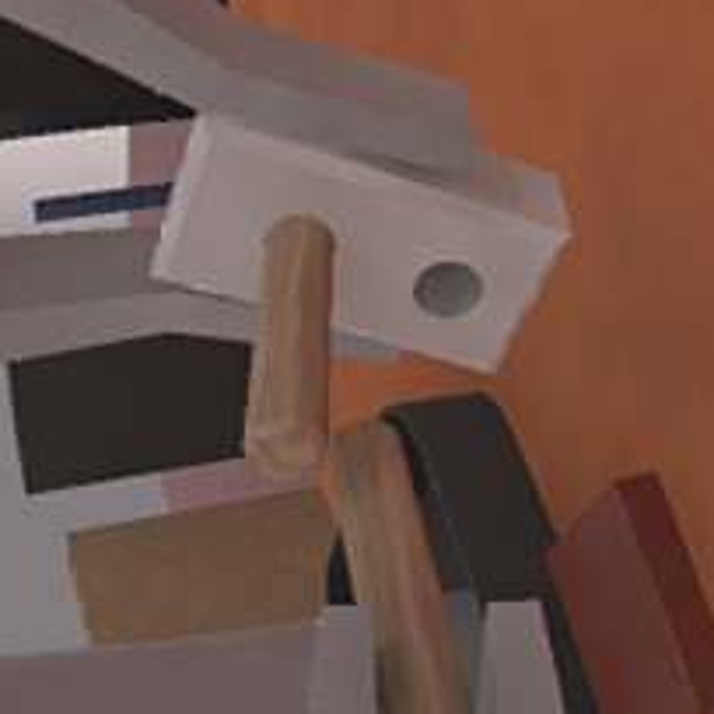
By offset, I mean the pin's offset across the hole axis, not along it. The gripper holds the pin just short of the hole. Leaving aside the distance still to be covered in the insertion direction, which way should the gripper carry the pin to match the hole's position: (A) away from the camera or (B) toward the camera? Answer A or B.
B

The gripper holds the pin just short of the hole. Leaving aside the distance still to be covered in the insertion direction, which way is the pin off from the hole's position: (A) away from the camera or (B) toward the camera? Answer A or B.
A

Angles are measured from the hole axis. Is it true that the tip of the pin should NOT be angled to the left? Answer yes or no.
yes

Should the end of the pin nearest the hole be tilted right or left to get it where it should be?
right

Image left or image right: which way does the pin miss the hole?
Image left

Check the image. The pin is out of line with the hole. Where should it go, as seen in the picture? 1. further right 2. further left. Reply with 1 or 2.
1

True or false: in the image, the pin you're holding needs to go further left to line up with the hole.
False
